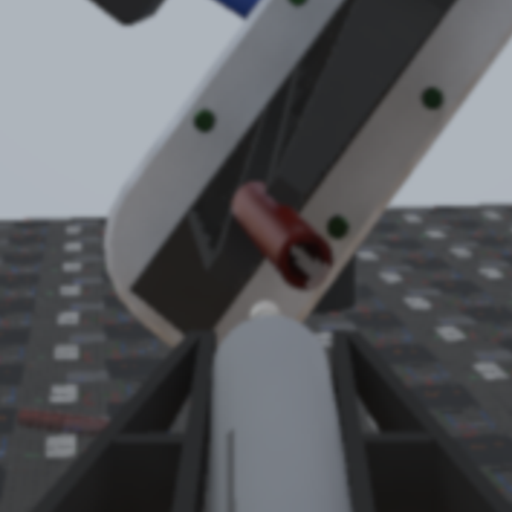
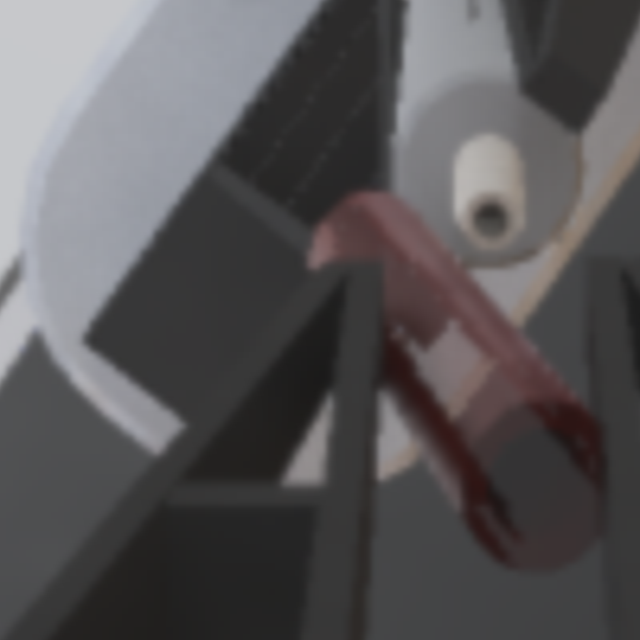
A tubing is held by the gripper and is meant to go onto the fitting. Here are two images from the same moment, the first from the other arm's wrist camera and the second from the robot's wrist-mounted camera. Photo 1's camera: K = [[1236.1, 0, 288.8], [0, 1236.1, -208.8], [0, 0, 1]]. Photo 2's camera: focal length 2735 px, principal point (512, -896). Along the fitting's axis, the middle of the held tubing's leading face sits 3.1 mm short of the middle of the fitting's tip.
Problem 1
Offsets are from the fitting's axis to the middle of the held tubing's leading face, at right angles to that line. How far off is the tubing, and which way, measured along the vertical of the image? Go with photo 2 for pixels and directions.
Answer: 1.0 mm toward the bottom
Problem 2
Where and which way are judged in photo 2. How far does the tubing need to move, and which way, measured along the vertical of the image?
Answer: 1.0 mm toward the top
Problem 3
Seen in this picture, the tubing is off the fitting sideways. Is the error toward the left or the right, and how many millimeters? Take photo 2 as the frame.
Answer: Toward the left, 6.7 mm
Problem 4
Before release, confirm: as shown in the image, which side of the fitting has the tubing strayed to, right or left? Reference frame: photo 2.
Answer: Left
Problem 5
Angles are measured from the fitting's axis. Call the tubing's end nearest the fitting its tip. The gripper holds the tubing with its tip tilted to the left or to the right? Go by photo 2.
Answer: The tip is tilted to the left.
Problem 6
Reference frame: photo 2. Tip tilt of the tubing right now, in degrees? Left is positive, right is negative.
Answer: +12°
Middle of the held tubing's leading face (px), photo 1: (306, 261)
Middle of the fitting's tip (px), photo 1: (265, 315)
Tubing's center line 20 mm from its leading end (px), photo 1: (277, 230)
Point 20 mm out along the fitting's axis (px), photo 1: (259, 249)
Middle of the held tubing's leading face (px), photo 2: (370, 253)
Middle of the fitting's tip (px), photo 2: (491, 220)
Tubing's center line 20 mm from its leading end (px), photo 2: (442, 352)
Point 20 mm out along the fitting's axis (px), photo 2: (497, 313)
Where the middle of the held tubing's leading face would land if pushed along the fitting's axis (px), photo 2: (371, 240)
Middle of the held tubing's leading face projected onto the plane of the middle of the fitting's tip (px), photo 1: (307, 271)
